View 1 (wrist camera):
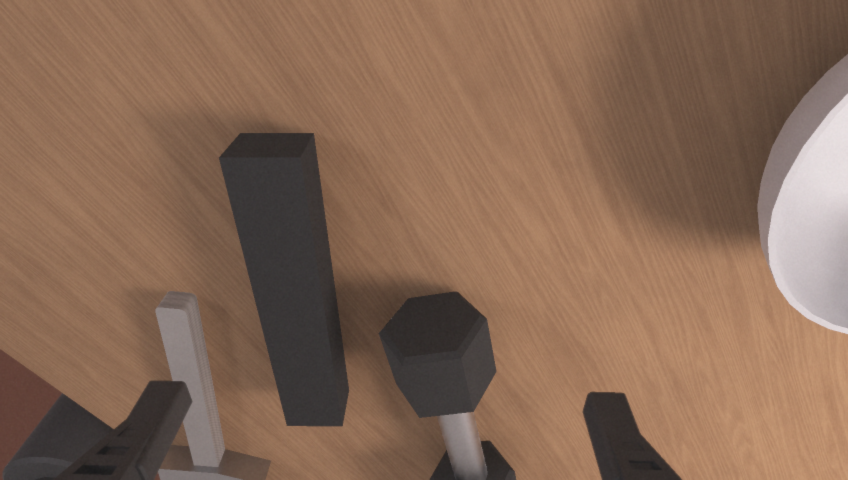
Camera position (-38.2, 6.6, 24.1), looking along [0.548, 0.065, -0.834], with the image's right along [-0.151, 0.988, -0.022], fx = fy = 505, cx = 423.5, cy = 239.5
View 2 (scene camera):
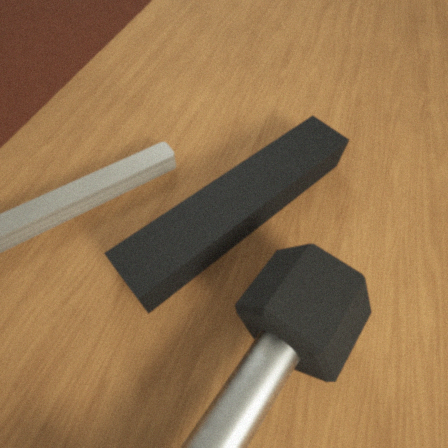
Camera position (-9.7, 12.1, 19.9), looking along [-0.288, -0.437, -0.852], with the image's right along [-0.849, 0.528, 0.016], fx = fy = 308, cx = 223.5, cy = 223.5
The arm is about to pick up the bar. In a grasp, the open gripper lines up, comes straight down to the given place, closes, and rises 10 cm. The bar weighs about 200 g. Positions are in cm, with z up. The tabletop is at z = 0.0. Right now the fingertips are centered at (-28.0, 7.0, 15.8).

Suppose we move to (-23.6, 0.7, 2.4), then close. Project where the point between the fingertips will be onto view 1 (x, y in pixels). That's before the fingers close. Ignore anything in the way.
(275, 225)

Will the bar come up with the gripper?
Yes
